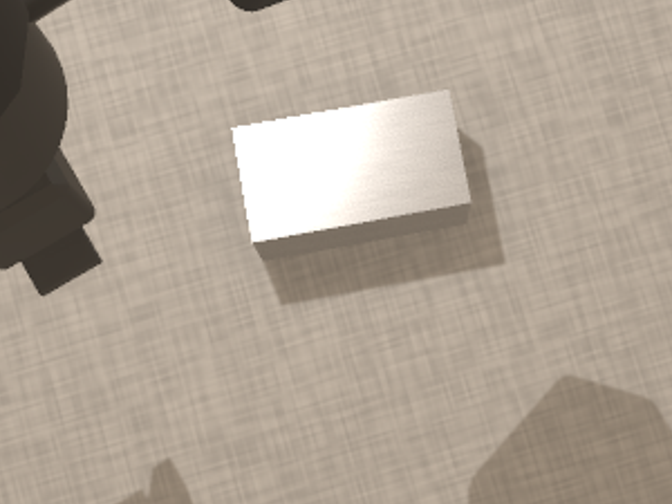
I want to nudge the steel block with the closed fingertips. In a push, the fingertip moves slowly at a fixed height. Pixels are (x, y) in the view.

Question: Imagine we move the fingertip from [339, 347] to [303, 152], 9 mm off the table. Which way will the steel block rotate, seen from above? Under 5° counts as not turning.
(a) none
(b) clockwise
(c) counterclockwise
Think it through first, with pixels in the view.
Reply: In the view, it goes mostly up.
The center of mass is at [353, 177]. Projected to the push's height, it's at [354, 185].
The push's line passes left of the center of mass.
Pushing up, left of the center of mass, turns it clockwise.
Answer: b
